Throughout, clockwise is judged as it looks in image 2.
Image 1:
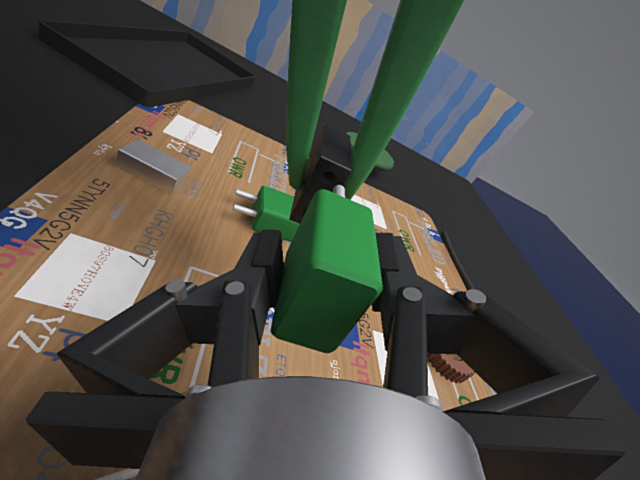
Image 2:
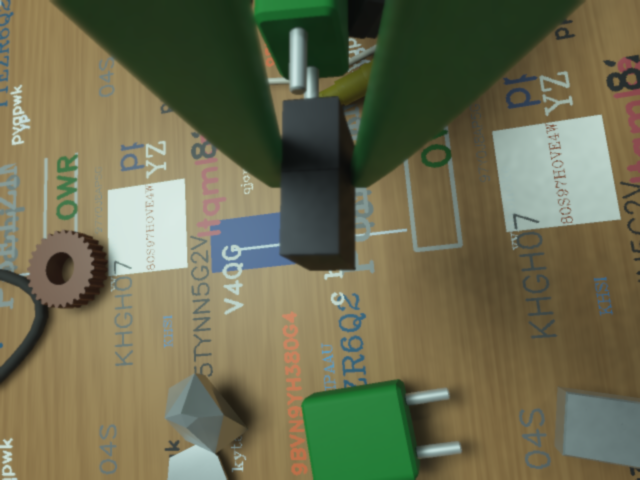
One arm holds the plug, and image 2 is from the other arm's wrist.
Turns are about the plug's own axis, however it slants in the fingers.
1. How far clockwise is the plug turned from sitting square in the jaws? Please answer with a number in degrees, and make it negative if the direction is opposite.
-24
